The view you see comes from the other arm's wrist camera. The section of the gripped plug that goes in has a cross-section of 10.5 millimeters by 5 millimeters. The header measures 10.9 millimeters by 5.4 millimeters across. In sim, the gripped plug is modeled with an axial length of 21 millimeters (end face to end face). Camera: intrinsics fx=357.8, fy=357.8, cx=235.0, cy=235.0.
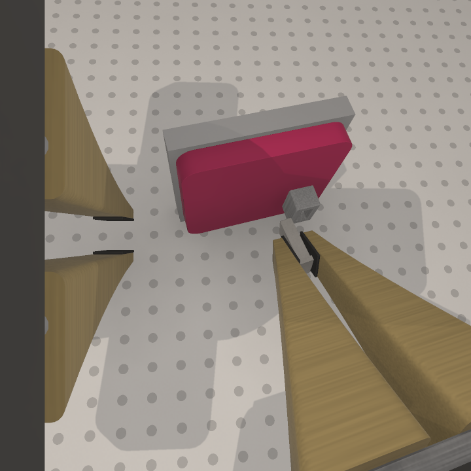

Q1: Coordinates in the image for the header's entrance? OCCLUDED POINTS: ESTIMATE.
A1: (304, 215)

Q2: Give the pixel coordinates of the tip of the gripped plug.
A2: (284, 225)

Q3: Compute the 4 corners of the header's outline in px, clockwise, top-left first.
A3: (301, 211), (313, 208), (306, 218), (295, 221)

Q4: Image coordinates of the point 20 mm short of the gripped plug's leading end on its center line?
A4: (304, 266)

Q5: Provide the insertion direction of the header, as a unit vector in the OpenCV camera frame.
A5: [-0.28, -0.91, 0.32]

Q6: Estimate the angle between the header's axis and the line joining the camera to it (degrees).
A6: 72 degrees

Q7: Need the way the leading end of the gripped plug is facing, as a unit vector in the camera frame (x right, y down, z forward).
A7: [-0.32, -0.82, 0.48]

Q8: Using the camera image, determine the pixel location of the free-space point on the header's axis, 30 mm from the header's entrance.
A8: (328, 280)

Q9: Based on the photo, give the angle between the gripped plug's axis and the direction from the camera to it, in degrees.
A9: 63 degrees

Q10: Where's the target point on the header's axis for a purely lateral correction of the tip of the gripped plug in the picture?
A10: (306, 222)

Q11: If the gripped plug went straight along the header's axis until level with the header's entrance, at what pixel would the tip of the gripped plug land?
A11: (282, 217)

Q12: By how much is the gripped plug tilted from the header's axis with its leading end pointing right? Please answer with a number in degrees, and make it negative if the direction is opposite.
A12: -6

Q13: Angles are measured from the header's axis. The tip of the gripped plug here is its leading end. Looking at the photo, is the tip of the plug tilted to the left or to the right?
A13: To the left.

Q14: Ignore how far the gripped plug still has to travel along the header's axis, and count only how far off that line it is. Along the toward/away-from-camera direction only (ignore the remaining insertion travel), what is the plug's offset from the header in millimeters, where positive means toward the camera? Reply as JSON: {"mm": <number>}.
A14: {"mm": 7}

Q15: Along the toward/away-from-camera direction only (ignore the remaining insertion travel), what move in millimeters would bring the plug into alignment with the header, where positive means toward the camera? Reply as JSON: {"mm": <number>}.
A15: {"mm": -7}

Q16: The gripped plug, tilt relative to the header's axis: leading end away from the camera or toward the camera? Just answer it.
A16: away

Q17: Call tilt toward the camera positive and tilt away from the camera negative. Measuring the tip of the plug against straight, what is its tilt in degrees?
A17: -9°
